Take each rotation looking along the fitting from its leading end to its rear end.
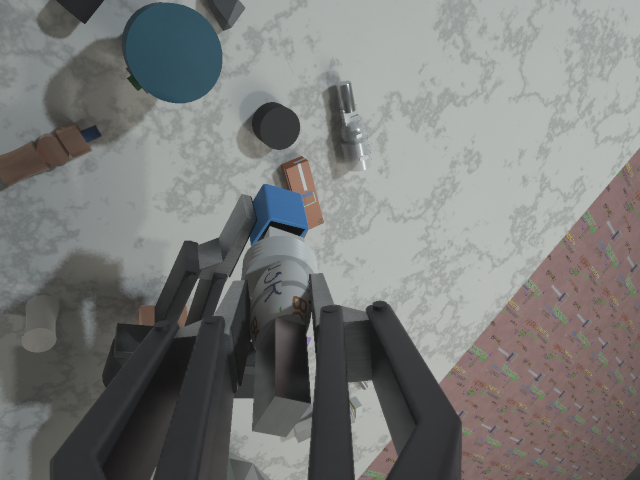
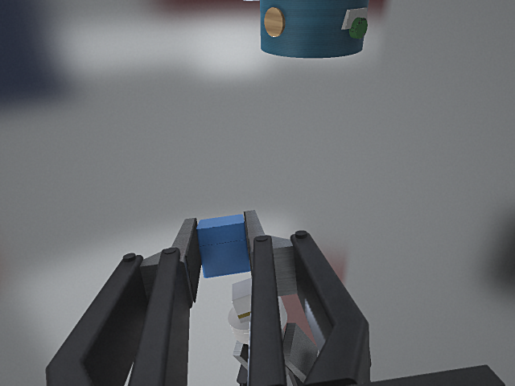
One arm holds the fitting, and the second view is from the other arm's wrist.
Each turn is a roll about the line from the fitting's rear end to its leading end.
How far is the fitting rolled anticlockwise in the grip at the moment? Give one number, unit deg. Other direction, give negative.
28.4
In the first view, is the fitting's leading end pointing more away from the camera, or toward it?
Away
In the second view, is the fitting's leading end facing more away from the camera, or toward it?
Toward
